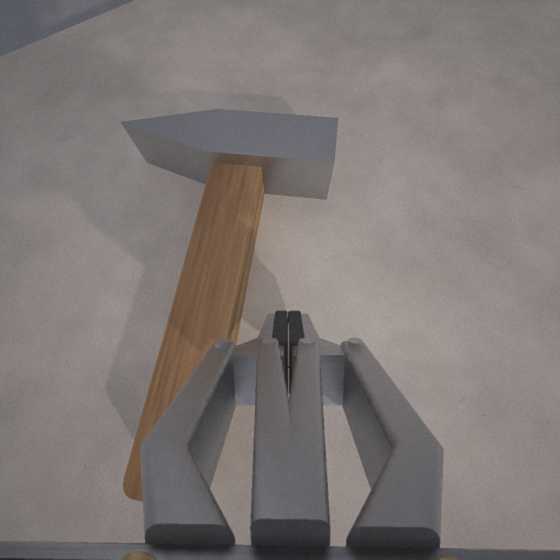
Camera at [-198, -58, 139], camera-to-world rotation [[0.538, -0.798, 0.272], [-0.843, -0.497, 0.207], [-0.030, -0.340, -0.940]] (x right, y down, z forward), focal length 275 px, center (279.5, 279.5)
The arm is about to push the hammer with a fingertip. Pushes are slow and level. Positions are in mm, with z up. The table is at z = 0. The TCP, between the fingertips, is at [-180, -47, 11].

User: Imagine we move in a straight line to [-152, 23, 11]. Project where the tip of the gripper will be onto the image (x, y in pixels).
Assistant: [206, 218]

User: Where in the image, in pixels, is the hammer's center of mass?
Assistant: [247, 164]

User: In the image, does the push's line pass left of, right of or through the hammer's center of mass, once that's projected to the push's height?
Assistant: Left of it

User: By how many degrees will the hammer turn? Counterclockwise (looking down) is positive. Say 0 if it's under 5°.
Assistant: -37

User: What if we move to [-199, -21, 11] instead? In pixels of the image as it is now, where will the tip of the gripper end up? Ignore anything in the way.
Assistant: [220, 337]

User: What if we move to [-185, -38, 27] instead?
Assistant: [264, 324]
